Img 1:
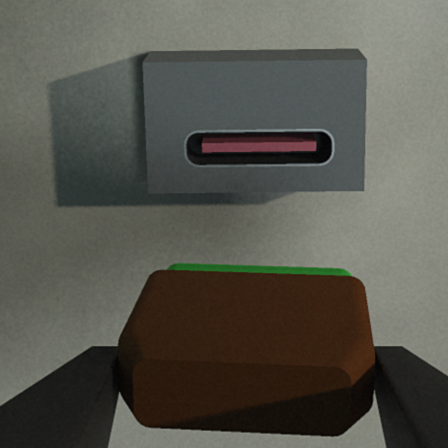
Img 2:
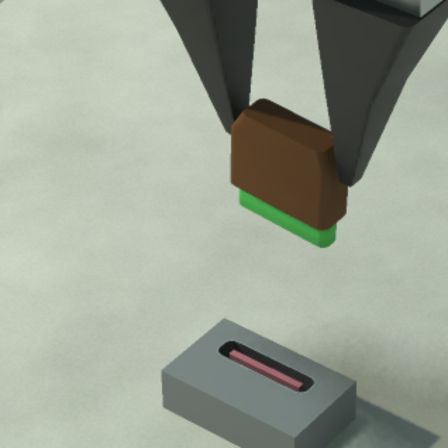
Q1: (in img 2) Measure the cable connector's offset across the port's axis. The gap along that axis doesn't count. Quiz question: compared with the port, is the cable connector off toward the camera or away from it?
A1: Away from it

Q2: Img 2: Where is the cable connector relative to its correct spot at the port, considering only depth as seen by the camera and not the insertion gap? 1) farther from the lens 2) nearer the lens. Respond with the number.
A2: 1

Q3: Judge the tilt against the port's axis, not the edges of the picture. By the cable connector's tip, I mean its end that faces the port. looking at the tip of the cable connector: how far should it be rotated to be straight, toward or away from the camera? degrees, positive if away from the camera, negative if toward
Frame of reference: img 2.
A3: -4°

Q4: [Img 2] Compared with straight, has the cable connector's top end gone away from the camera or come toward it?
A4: Toward

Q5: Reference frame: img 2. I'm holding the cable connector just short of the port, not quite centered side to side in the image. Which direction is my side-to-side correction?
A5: Leftward.

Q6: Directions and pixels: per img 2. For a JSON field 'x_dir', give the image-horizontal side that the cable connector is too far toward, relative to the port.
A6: right

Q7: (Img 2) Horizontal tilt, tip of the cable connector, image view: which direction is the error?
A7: Left

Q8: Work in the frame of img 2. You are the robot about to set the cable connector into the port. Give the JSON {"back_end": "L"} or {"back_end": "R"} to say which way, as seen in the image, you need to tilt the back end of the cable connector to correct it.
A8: {"back_end": "L"}

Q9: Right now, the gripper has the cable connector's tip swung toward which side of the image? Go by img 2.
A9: Left
